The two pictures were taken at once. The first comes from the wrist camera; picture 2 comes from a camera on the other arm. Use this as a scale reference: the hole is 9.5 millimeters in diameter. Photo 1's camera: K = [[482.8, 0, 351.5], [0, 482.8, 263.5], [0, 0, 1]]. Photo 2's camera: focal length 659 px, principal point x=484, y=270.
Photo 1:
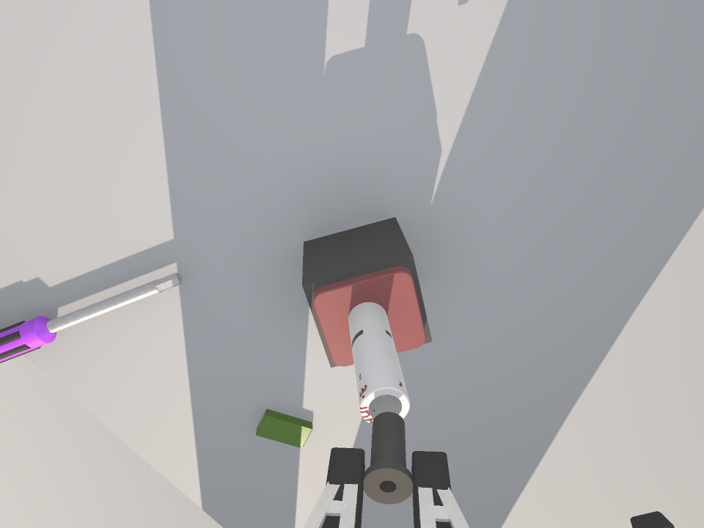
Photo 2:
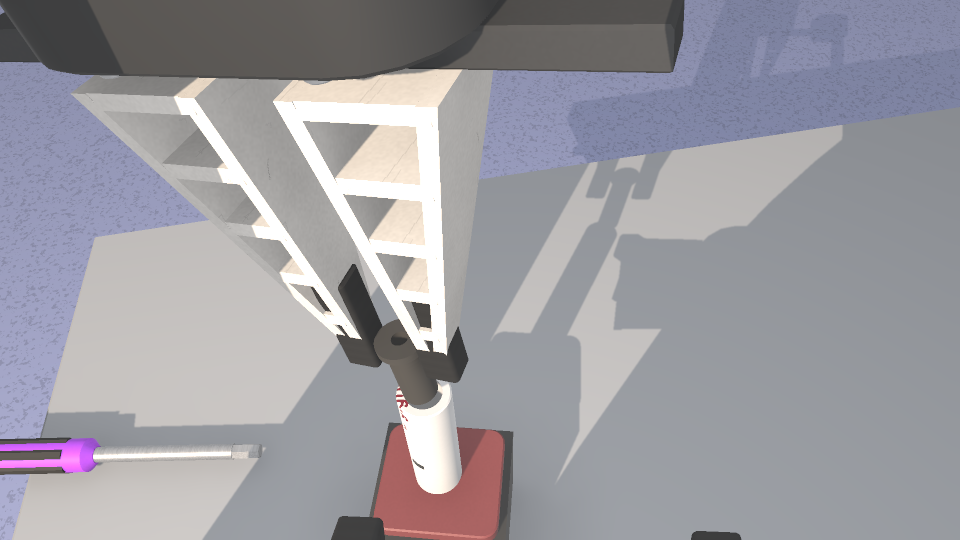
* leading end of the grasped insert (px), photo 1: x=388, y=424
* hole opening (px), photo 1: x=385, y=408
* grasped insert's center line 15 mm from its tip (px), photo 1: x=388, y=468
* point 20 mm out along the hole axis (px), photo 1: x=396, y=466
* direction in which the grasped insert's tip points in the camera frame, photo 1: [0.08, -0.42, 0.90]
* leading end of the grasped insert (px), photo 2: x=420, y=389
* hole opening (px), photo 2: x=423, y=392
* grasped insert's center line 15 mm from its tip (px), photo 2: x=405, y=352
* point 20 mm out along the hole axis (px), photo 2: x=415, y=347
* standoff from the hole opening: 4.5 mm
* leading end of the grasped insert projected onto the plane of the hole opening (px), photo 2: x=422, y=398
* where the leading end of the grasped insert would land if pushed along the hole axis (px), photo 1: x=386, y=412

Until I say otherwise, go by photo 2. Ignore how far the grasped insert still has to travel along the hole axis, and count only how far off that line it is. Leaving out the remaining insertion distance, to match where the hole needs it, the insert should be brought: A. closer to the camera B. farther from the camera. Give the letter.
B

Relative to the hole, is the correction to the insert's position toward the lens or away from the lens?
Away from the lens

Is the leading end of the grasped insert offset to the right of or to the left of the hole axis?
left

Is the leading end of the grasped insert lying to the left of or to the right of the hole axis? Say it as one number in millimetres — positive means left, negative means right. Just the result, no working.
0.6

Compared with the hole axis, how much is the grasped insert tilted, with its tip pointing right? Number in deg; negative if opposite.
7

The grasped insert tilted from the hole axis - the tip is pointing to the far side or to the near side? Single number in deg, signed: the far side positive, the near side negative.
-5

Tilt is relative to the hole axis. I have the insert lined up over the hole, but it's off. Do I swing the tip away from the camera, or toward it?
Away from the camera.

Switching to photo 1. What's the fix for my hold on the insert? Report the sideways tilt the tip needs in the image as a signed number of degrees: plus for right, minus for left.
-9°

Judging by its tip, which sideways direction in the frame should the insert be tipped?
Left
